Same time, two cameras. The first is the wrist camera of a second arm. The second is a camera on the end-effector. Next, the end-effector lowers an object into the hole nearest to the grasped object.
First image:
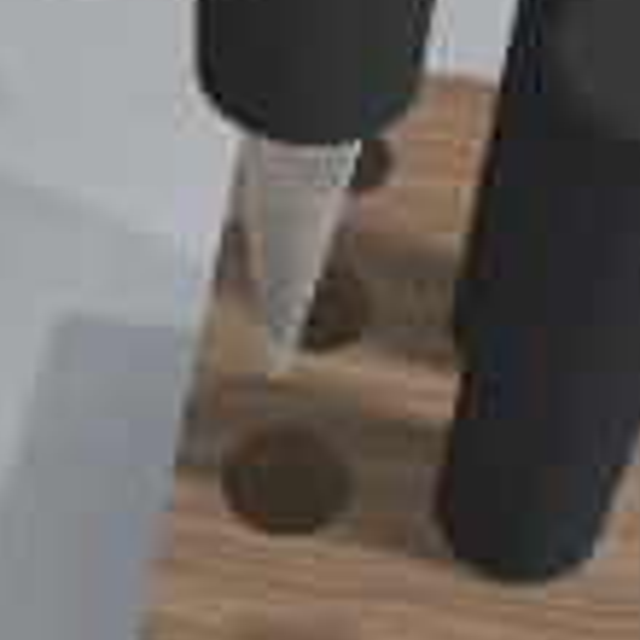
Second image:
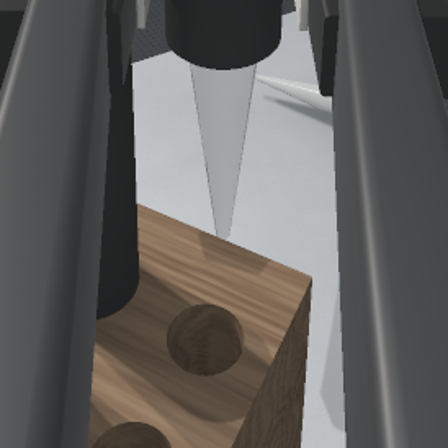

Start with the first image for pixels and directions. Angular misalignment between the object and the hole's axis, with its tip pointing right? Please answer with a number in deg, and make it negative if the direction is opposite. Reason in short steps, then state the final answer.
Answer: Tip at (276, 368)
30 mm back along its center line: (298, 153)
If it were straight, that would be at (295, 153)
The difference has a component of 3.3 px right
At about 12.14 px/mm, that's 3.3 / 12.14 = 0.3 mm
Its rear end leans asin(0.3 / 30) = 1° that way, so its tip points left
Answer: -1
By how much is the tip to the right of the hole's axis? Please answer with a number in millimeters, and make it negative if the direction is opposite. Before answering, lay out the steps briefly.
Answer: Tip at (276, 368), hole at (286, 481)
Gap along the axis ≈ 23.1 mm
Pushed straight in, it lands at (264, 496)
Its miss has a component of 19.8 px left
Scale that way ≈ 9.31 px/mm
Offset = 19.8 / 9.31 = 2.1 mm
Answer: -2.1
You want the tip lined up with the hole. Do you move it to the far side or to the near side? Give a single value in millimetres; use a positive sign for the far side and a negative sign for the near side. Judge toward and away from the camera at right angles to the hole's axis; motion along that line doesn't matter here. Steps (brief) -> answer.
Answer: The first image: tip at (276, 368), hole at (286, 481)
The second image: tip at (222, 234), hole at (205, 338)
Let g be the gap along the axis, d the offset away from the first image's camera, and s the offset to the right in the first image
s ≈ -2.1 mm
In the first image it looks 10.6 mm out along the axis: 0.54 g + 0.84 d + 0.01 s = 10.6
In the second image it looks 15.2 mm out along the axis: 0.62 g - 0.71 d + 0.33 s = 15.2
Solving: g = 23.1 mm, d = -2.2 mm
Answer: 2.2
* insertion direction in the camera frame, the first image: [-0.01, 0.64, 0.77]
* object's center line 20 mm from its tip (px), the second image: (223, 139)
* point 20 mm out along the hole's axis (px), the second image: (205, 253)
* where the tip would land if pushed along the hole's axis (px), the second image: (221, 332)
